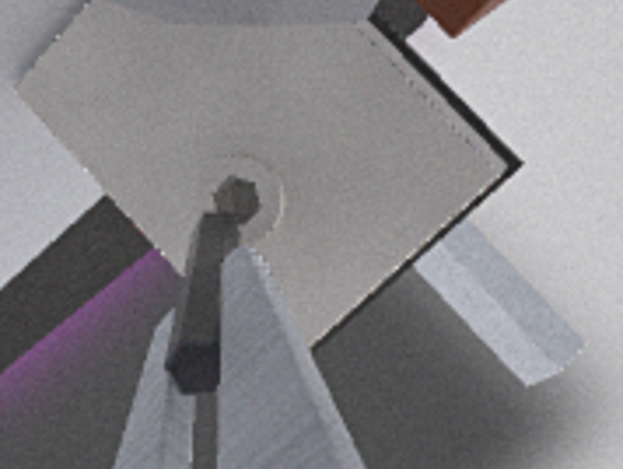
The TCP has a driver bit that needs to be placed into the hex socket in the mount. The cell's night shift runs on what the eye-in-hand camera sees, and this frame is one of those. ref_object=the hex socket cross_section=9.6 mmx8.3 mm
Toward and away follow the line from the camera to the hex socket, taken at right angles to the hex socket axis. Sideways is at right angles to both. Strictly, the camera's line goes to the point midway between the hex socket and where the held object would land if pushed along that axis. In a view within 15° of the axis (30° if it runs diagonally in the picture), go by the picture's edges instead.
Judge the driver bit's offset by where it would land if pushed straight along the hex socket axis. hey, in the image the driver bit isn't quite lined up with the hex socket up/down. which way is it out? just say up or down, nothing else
down

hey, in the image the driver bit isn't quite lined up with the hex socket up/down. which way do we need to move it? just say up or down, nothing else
up

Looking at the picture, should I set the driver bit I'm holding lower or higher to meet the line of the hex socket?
higher

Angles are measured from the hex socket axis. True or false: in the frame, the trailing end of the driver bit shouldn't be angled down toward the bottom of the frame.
True

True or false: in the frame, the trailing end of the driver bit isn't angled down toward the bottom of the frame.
False

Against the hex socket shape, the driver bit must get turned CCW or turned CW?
CW

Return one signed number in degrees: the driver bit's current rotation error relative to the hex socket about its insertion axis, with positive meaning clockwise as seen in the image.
-15

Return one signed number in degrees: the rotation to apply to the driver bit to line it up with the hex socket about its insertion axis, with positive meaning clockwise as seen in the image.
15

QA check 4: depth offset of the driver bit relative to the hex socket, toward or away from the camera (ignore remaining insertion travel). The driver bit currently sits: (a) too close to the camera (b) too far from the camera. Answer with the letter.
b

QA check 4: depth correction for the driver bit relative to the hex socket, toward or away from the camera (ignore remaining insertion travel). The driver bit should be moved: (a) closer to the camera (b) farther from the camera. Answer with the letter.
a

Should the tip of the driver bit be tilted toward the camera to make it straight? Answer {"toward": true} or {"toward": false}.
{"toward": true}

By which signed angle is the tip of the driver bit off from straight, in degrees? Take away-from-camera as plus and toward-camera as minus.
+11°
